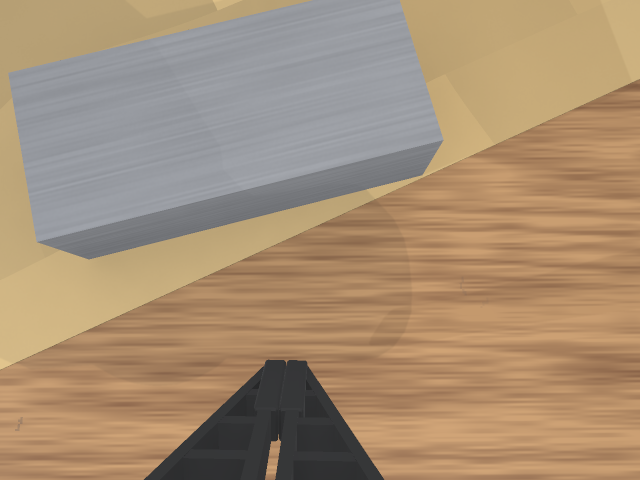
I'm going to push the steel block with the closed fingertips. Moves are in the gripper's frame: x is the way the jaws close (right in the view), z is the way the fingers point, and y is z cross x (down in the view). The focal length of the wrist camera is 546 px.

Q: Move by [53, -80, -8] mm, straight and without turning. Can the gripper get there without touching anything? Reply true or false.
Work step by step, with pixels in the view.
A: Path of the gripper's tip: [286, 373] to [519, 66]
Height above the table: 14 mm to 53 mm
Nothing is in the way.
Answer: true
